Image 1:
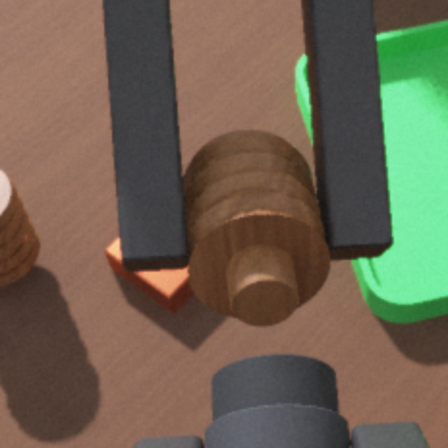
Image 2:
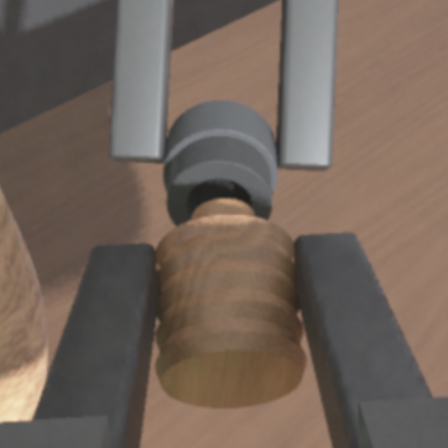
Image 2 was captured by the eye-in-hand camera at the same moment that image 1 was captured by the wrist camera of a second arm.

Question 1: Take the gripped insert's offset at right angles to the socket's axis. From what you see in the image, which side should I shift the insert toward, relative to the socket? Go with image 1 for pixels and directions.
The right
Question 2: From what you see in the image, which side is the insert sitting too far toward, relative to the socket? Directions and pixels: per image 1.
The left
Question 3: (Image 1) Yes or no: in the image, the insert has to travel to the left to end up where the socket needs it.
No
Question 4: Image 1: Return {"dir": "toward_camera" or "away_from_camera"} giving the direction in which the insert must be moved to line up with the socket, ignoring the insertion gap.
{"dir": "away_from_camera"}
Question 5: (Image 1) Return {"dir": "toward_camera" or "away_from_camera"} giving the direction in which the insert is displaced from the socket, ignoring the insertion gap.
{"dir": "toward_camera"}
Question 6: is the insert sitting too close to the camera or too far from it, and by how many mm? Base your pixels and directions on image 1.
too close to the camera, 6.8 mm
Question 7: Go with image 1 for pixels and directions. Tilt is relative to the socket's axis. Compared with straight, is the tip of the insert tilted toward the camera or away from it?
The tip is tilted 17° toward the camera.
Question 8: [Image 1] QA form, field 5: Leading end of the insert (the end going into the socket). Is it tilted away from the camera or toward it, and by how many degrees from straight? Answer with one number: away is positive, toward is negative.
-17°
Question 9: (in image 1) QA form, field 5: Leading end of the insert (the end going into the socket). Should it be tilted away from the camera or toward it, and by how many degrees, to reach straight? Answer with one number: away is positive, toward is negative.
17°
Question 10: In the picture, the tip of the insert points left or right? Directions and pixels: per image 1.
right
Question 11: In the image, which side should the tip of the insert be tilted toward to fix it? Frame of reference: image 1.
Left
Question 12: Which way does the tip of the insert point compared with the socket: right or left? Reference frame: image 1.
Right
